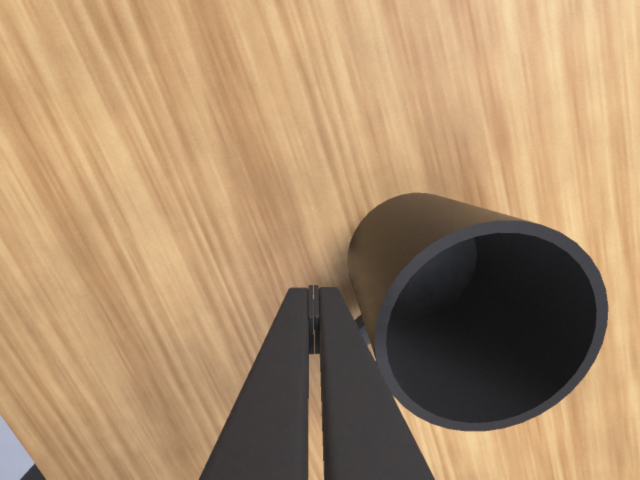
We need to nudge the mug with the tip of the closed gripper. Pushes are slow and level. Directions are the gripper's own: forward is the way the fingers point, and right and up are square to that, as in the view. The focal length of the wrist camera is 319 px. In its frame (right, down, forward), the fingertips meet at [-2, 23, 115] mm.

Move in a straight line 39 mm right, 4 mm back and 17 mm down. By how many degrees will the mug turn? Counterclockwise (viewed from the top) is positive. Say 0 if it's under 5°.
24

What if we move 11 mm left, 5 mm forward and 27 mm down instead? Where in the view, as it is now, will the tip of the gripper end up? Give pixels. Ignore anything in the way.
[287, 348]

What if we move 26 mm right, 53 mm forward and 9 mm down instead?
[361, 252]

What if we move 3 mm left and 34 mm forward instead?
[307, 256]
